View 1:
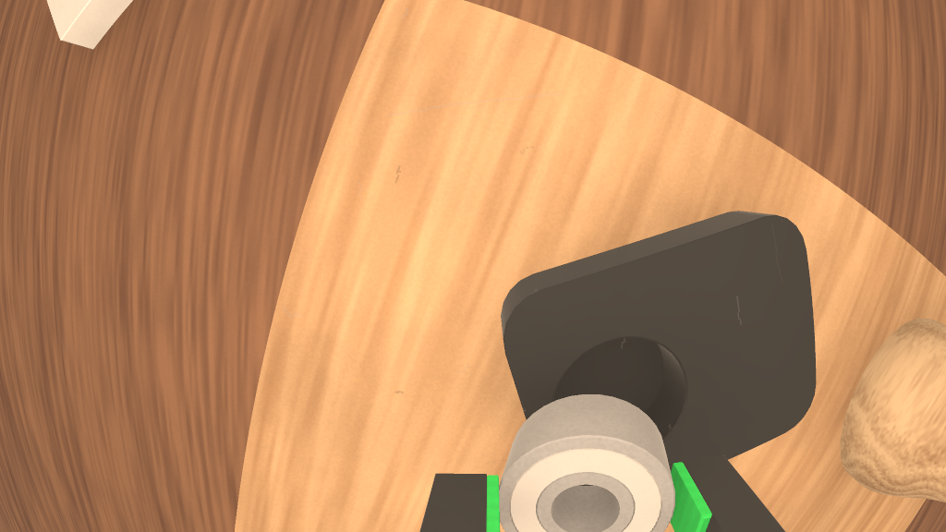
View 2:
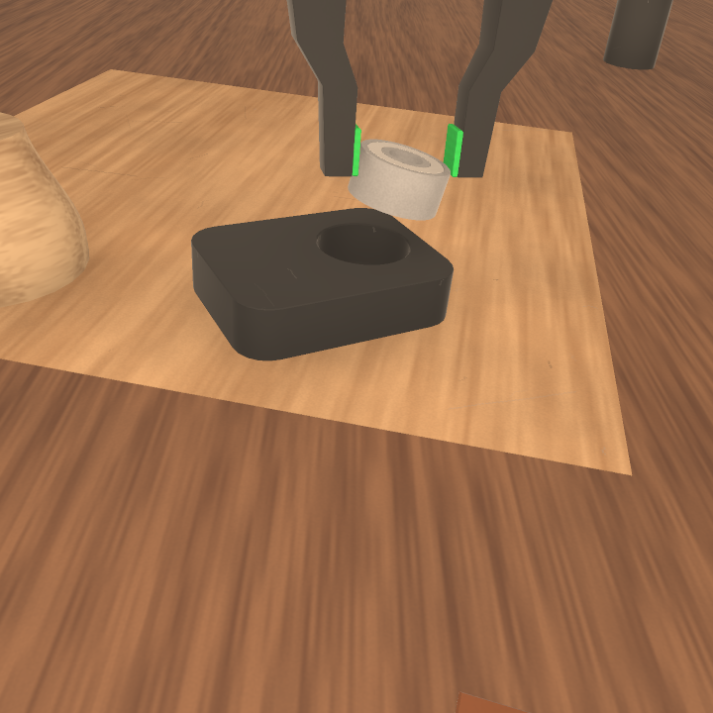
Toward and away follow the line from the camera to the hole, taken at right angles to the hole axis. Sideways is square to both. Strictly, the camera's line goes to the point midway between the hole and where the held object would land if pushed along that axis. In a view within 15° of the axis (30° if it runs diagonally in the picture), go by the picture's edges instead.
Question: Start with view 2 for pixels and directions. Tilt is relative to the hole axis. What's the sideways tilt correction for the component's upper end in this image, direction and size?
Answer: Left, 11°

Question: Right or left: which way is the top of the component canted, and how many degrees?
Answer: Right, 11 degrees

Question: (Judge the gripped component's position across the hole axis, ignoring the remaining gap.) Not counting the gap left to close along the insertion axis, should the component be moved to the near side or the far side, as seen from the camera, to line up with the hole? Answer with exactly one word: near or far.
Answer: near

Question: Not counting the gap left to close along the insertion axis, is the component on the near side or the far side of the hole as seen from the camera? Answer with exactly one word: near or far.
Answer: far

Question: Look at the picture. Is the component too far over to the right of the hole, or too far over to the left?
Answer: right

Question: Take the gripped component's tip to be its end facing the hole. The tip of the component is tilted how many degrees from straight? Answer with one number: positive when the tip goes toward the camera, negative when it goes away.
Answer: +4°
